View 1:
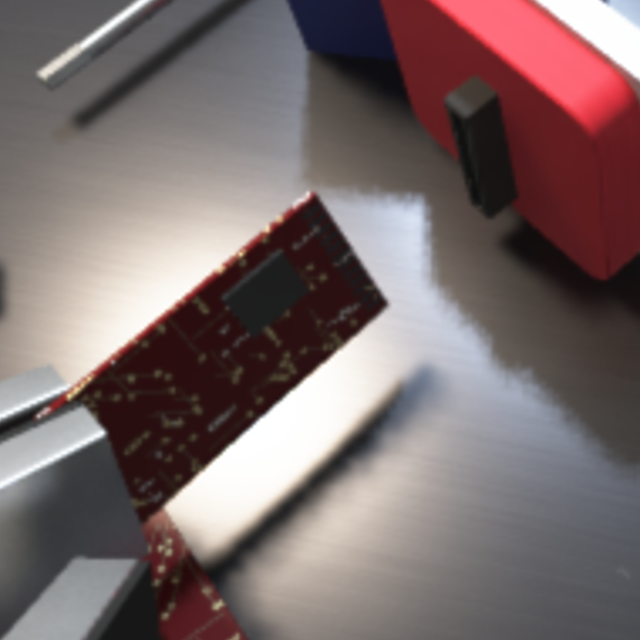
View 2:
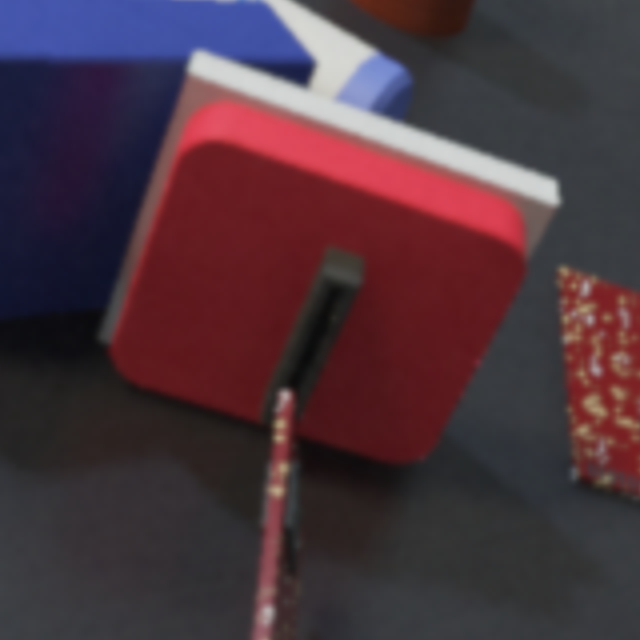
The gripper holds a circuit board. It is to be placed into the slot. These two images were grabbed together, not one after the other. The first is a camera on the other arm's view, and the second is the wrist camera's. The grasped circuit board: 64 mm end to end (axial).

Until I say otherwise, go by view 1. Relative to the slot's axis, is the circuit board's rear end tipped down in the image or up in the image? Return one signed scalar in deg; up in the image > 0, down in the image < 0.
-2
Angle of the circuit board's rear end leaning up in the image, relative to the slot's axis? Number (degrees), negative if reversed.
-2
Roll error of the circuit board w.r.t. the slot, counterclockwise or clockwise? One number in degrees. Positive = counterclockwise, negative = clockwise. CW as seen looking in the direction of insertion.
22
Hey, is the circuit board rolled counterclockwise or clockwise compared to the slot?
counterclockwise
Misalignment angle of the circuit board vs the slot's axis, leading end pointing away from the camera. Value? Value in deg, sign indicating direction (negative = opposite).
1
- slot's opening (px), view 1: (467, 163)
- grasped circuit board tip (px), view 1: (352, 250)
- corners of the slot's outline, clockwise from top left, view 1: (451, 111), (460, 119), (482, 210), (474, 203)
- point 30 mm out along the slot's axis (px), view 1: (330, 272)
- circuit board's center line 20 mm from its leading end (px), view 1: (258, 331)
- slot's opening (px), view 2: (308, 356)
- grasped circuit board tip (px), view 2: (292, 464)
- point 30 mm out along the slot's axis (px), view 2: (286, 495)
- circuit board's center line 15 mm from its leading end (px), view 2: (285, 545)
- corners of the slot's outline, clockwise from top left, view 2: (331, 286), (346, 291), (286, 422), (273, 418)
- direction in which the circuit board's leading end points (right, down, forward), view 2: [-0.03, -0.62, 0.79]
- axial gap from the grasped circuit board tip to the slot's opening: 24.9 mm
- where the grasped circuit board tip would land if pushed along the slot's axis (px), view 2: (310, 351)
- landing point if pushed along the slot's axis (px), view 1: (466, 160)
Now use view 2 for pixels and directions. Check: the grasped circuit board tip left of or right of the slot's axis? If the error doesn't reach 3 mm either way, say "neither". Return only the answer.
neither
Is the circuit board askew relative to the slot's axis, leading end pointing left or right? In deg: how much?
left, 2°
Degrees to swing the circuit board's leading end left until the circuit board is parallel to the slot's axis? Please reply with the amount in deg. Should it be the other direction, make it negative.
-2
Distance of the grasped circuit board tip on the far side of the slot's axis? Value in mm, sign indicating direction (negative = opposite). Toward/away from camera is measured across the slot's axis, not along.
-1.0
